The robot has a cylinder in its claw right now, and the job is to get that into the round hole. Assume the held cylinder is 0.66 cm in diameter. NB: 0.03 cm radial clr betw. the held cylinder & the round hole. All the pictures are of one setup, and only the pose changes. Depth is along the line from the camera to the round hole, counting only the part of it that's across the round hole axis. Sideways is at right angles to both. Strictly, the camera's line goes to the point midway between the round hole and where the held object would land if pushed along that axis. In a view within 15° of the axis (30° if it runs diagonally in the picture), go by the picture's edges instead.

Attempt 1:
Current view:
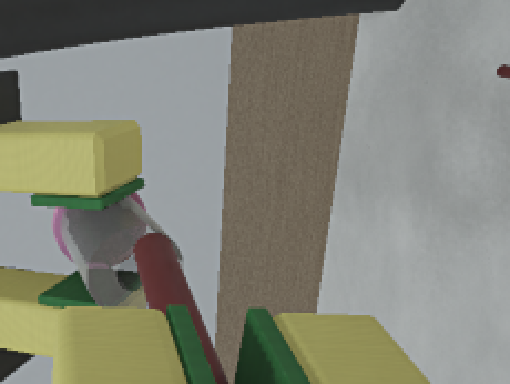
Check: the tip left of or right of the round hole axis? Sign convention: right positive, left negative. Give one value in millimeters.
0.4
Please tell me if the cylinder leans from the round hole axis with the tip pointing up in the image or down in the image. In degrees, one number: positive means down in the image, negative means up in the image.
-5
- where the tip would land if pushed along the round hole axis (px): [140, 235]

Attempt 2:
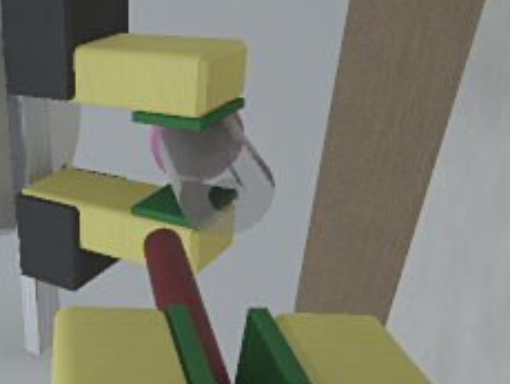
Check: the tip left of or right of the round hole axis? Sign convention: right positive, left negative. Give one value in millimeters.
-13.8
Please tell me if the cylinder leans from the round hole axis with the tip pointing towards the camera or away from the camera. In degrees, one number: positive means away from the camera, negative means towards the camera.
4
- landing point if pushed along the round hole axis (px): [146, 193]

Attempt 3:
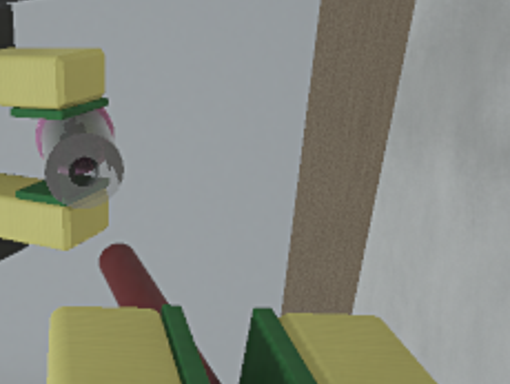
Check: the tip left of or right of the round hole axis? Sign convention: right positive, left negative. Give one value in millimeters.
1.6
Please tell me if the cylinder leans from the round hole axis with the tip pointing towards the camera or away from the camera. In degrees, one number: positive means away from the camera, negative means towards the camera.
1
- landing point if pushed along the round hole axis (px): [92, 174]

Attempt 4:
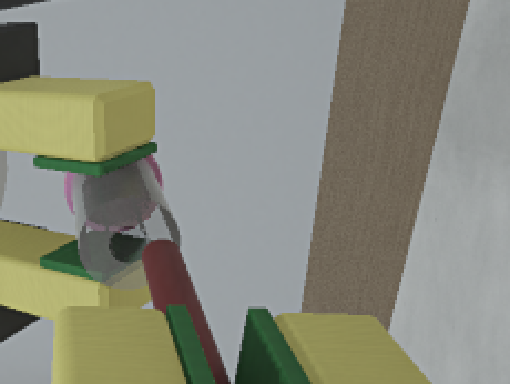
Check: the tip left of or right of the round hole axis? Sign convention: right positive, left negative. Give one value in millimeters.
4.6
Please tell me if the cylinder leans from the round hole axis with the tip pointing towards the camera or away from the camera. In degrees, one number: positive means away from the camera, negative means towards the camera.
2
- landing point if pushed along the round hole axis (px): [155, 241]

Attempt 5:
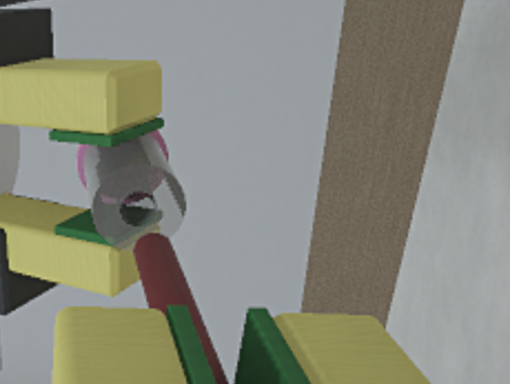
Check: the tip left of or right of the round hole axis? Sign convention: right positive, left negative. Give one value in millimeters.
0.0
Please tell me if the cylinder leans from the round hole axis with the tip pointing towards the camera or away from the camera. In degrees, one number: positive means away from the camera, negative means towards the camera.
0
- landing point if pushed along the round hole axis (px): [138, 209]

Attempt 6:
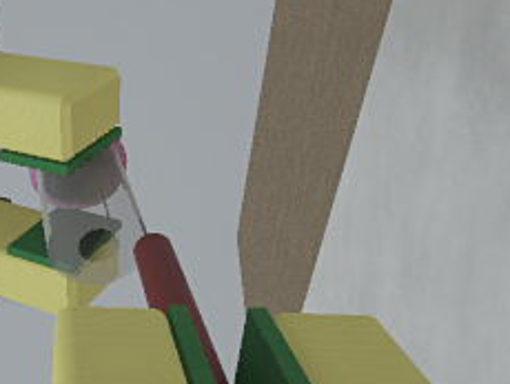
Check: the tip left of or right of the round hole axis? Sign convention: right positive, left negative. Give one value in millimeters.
8.8
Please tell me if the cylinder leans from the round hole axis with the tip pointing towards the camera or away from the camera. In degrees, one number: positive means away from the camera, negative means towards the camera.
11
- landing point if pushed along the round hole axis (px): [144, 227]

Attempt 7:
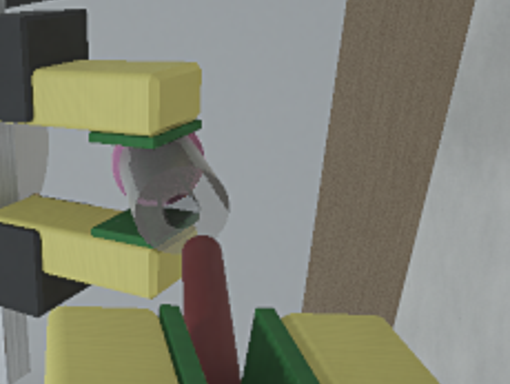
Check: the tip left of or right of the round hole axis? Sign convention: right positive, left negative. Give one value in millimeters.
0.0
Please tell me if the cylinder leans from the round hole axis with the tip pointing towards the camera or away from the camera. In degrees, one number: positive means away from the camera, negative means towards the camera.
5
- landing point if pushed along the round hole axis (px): [181, 211]

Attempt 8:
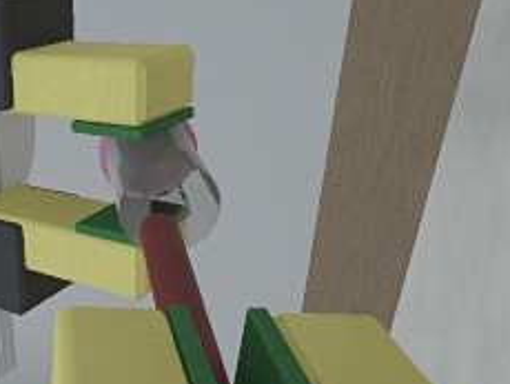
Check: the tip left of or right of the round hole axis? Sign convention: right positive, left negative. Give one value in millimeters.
-2.9
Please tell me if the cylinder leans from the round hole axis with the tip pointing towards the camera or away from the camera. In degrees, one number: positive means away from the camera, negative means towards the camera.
-3
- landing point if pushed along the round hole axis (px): [151, 208]
